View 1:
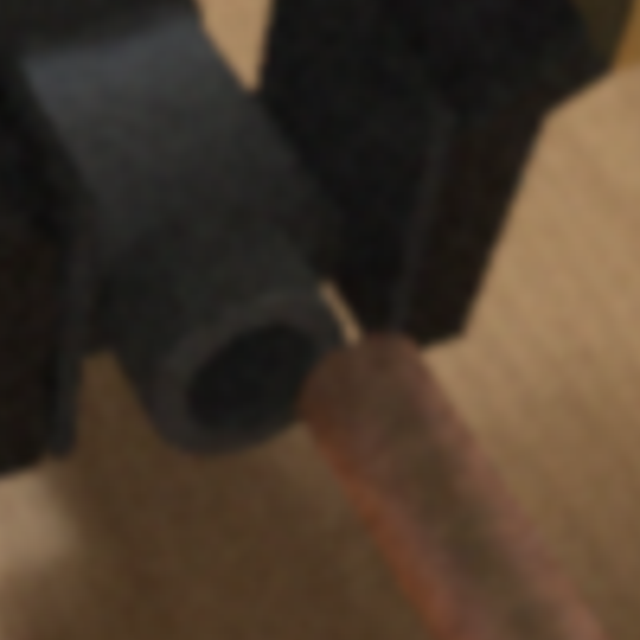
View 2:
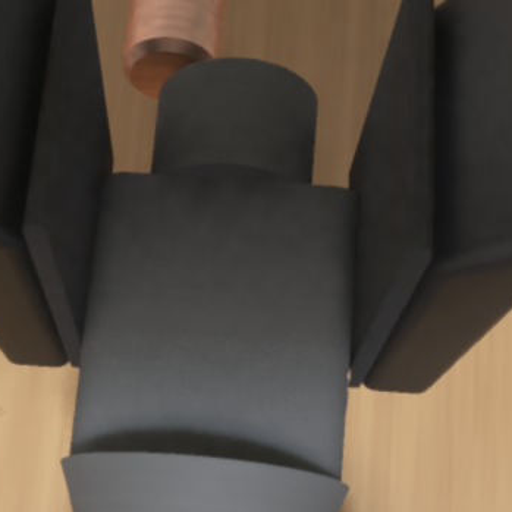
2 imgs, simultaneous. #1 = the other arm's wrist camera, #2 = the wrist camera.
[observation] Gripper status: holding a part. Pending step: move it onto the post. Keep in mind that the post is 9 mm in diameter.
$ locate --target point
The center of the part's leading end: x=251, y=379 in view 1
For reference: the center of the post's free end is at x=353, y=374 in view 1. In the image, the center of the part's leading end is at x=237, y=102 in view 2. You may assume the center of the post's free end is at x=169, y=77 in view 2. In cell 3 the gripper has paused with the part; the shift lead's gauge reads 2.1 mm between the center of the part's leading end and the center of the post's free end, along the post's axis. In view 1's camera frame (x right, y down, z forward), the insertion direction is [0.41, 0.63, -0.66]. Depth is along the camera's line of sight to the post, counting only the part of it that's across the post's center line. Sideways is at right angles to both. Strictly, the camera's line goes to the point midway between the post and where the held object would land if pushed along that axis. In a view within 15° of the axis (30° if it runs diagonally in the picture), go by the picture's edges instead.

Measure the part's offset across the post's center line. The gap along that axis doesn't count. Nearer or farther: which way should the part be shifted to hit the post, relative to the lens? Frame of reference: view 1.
Farther

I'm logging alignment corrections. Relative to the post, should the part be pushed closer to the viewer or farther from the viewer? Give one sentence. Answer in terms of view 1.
It should be pushed farther from the viewer.

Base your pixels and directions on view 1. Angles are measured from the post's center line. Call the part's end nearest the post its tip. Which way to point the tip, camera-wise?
Away from the camera.

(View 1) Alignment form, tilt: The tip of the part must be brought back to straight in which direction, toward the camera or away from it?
The tip must be brought back 4° away from the camera.

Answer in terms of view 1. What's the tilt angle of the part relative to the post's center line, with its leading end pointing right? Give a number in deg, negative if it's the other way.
+1

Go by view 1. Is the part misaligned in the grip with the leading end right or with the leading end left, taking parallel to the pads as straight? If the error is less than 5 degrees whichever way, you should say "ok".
ok
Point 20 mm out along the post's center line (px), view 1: x=227, y=174
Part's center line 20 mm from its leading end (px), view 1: x=134, y=191
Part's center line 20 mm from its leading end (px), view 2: x=218, y=313
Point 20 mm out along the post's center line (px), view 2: x=148, y=279
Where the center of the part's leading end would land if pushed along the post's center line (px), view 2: x=239, y=82
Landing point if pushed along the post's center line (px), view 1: x=265, y=402

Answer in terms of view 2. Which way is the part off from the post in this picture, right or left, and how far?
Right, 6.5 mm
